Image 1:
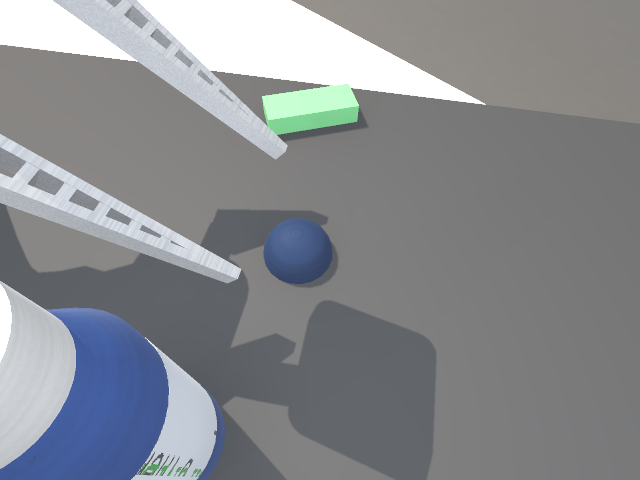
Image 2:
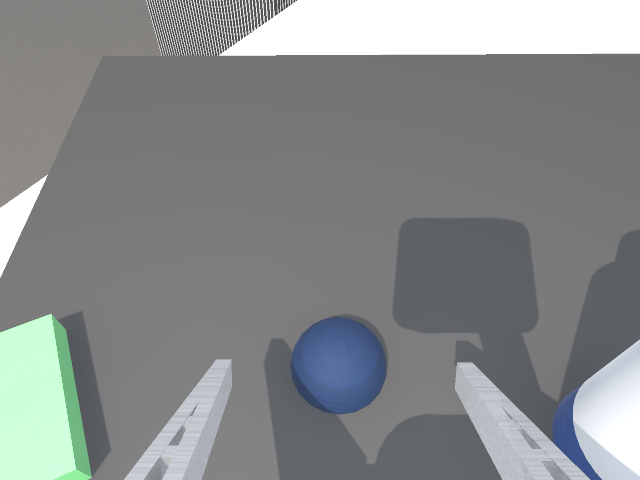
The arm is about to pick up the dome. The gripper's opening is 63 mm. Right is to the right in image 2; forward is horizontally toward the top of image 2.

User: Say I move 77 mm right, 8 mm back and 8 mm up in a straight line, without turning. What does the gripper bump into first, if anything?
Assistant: The bottle
